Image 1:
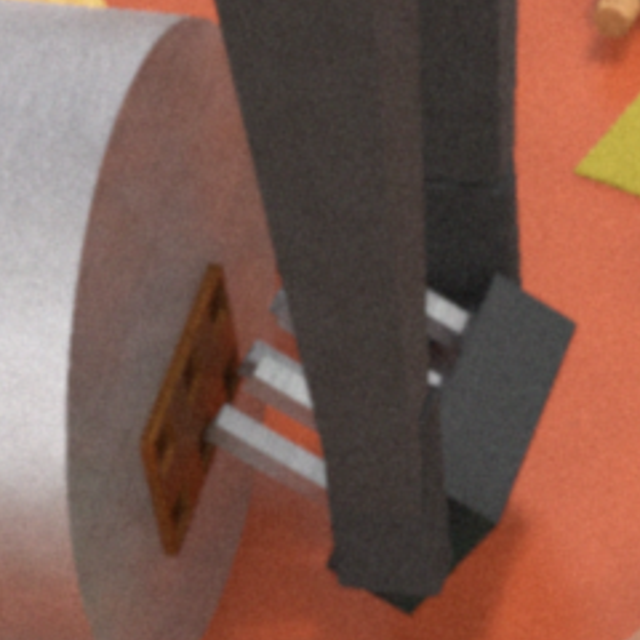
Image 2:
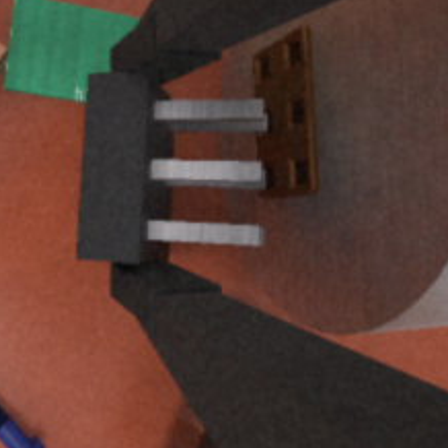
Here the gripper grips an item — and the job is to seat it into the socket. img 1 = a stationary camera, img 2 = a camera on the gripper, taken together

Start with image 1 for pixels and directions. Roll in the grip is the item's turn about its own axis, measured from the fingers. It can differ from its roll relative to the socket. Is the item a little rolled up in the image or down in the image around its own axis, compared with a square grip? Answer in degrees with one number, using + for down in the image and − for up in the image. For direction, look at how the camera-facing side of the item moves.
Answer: 7
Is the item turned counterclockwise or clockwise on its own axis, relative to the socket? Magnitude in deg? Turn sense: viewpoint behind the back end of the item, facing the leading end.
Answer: counterclockwise, 1°
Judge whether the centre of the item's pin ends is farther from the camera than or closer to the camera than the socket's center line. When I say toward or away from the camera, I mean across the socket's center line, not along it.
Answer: farther
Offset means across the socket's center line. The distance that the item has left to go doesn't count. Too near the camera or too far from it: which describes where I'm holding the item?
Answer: Too far from it.
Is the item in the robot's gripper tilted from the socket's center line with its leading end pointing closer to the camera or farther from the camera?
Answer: closer
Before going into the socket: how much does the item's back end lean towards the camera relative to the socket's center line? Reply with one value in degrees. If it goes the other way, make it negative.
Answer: -22
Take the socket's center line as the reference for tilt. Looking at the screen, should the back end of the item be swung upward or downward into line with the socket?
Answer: upward
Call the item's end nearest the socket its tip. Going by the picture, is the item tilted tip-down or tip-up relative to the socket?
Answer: tip-up
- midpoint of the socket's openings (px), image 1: (200, 409)
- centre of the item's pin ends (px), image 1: (266, 331)
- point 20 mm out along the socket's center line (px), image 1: (356, 424)
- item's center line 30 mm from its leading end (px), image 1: (466, 451)
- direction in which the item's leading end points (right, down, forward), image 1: [-0.81, -0.50, -0.31]
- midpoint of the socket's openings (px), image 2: (279, 117)
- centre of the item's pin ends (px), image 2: (263, 176)
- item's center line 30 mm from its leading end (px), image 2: (121, 172)
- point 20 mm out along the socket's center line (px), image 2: (190, 114)
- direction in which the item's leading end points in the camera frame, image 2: [0.96, 0.02, -0.29]
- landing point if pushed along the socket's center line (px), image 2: (288, 176)
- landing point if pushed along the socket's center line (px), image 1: (223, 327)
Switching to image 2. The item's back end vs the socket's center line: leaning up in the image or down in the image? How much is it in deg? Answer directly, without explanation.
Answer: 0°
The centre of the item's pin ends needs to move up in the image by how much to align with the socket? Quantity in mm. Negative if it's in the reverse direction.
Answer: 12
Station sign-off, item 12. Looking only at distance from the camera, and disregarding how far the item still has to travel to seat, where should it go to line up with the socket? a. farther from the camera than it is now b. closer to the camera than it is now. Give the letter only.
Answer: a
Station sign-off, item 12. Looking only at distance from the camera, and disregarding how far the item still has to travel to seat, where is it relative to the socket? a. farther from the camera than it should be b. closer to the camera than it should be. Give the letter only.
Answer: b
